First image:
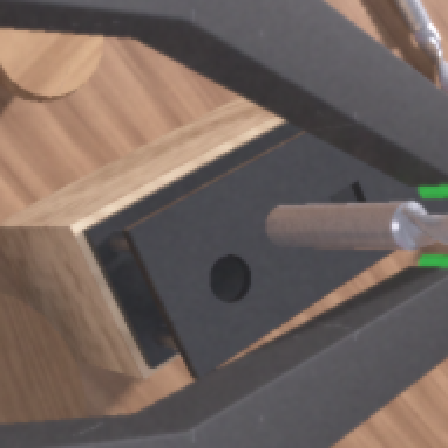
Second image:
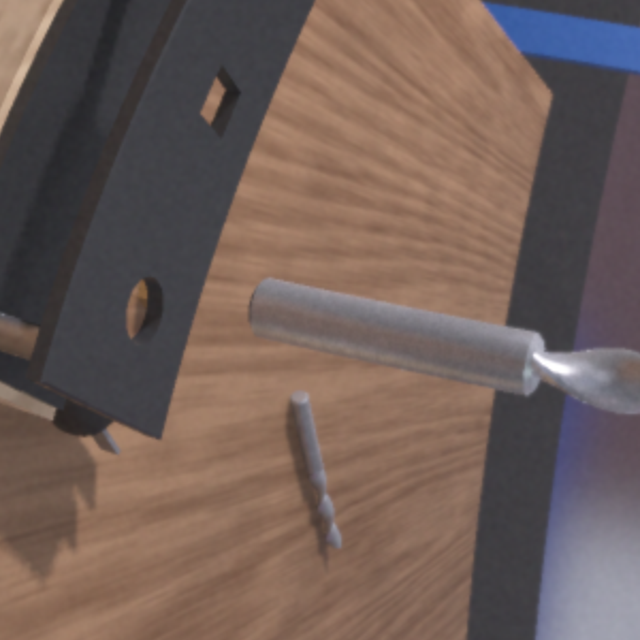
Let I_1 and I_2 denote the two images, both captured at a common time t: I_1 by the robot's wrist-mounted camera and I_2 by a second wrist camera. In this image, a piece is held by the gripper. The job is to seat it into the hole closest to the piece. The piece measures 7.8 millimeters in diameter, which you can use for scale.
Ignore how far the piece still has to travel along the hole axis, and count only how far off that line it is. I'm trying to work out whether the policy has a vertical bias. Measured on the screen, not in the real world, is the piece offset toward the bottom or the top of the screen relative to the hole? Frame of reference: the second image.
Top
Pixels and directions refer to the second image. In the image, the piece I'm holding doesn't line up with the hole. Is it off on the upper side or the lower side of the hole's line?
upper
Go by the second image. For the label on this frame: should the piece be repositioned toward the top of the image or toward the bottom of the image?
Bottom
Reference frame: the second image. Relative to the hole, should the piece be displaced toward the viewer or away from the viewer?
Away from the viewer
